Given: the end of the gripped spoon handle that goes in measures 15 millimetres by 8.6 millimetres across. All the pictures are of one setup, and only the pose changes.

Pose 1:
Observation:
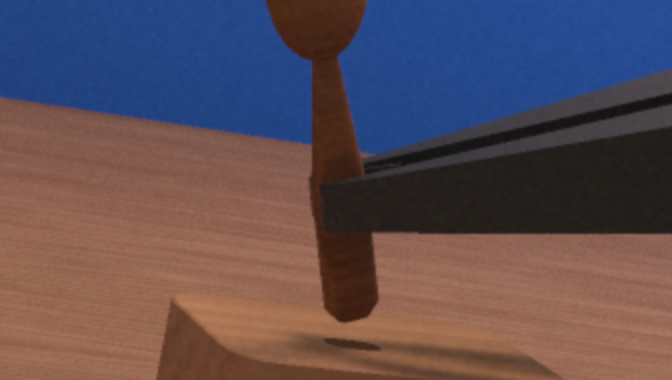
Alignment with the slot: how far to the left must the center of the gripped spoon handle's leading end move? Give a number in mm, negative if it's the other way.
-1.4
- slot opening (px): (352, 344)
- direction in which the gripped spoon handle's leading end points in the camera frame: [0.15, 0.92, 0.37]

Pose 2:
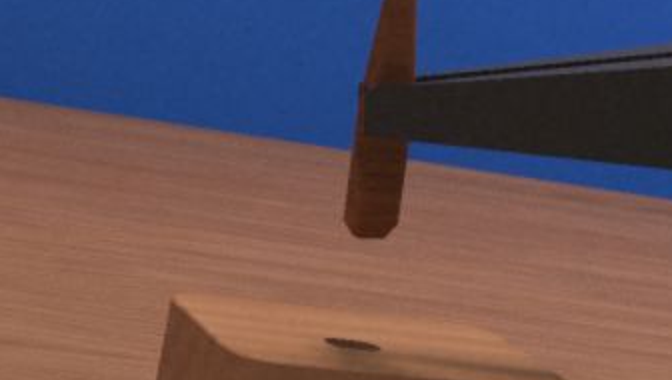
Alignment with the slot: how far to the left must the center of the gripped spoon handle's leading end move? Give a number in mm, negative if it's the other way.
-1.6
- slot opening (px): (352, 344)
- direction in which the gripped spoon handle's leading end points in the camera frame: [-0.09, 0.95, 0.30]
